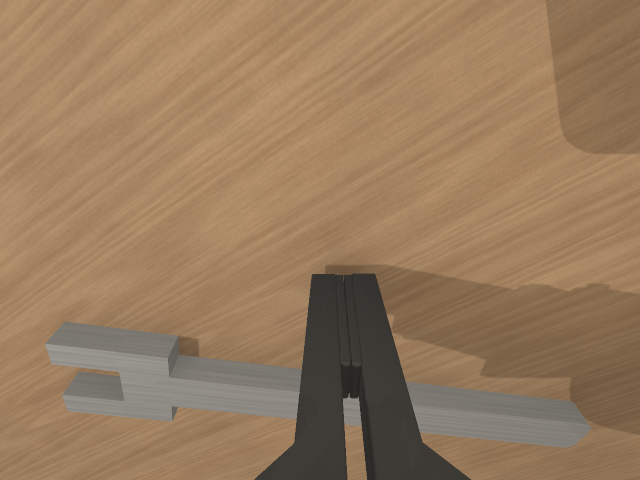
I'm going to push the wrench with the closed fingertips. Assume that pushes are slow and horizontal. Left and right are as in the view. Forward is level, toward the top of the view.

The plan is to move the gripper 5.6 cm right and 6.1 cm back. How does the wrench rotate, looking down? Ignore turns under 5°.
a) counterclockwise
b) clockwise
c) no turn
b
